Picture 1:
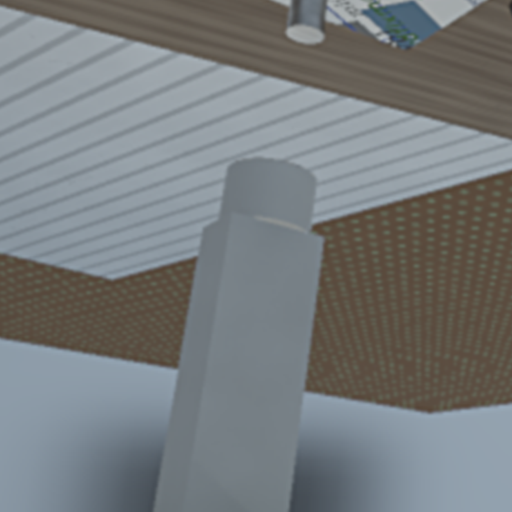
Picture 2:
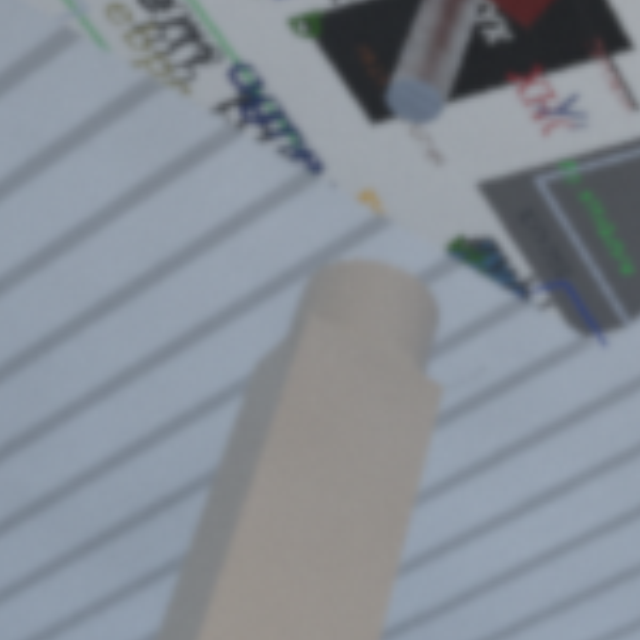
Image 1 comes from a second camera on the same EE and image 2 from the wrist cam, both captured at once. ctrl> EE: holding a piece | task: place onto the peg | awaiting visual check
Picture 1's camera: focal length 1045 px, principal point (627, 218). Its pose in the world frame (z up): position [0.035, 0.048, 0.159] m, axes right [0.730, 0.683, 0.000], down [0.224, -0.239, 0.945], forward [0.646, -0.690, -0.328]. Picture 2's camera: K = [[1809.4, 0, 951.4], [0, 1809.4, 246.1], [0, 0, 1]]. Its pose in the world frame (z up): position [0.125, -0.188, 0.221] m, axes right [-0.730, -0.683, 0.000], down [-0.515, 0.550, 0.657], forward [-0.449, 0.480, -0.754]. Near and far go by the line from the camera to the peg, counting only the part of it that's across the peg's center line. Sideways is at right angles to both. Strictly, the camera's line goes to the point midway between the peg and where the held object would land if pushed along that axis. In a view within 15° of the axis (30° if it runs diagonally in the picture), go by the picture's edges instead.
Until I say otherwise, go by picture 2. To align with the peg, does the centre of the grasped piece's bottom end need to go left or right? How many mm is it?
2.5 mm left
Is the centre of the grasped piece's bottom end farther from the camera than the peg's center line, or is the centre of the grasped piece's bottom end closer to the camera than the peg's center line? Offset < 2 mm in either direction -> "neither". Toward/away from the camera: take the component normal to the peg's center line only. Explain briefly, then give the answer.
Picture 2: leading end at (372, 305), peg at (415, 101)
Picture 1: leading end at (272, 174), peg at (305, 34)
Let g be the gap along the axis, d the offset away from picture 2's camera, and s the offset to the right in picture 2
s ≈ 2.5 mm
In picture 2 it looks 17.6 mm out along the axis: 0.64 g + 0.77 d - 0.01 s = 17.6
In picture 1 it looks 18.7 mm out along the axis: 0.89 g - 0.46 d - 0.05 s = 18.7
Solving: g = 23.1 mm, d = 3.7 mm
=> Farther
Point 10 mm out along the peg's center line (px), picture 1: (298, 97)
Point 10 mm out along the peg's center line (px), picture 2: (390, 168)
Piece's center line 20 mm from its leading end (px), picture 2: (316, 487)
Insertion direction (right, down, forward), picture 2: [0.00, -0.66, 0.75]
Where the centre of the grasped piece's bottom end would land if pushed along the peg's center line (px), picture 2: (431, 138)
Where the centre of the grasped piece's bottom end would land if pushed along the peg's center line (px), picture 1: (291, 19)
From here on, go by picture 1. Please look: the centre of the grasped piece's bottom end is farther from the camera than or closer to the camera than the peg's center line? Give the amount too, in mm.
3.9 mm closer
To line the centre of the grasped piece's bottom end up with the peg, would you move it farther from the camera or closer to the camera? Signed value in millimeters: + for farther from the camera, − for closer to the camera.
3.9
